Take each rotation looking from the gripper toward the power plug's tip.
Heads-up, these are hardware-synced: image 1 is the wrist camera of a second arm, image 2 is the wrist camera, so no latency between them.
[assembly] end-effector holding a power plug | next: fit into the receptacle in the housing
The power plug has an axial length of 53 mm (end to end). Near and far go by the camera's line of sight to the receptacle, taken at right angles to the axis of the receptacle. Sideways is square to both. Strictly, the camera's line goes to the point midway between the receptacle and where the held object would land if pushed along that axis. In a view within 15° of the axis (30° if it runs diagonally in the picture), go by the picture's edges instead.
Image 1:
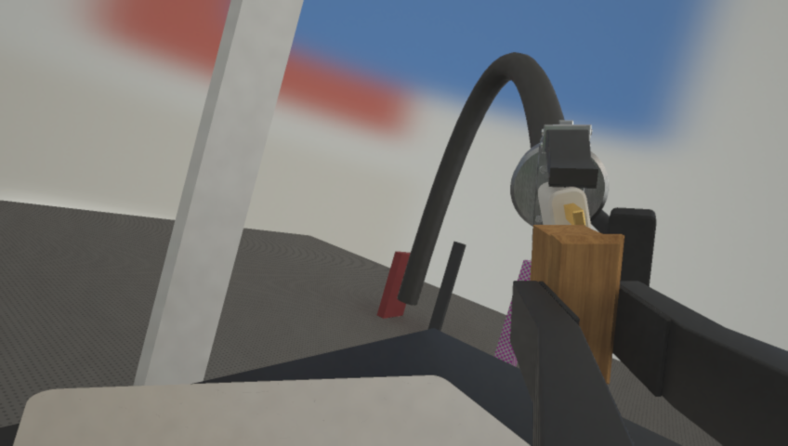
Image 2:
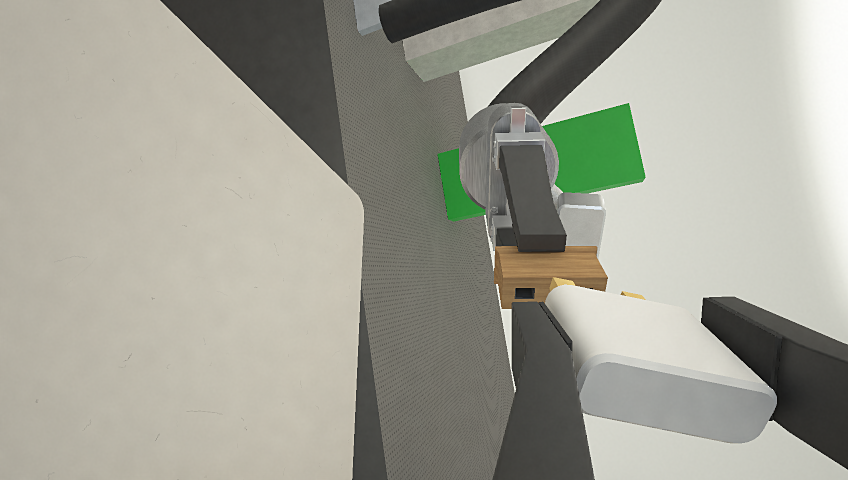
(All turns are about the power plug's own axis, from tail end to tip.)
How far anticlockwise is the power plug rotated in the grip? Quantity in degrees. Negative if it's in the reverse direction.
-13.3

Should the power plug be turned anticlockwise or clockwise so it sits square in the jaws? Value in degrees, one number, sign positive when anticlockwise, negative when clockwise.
13.3
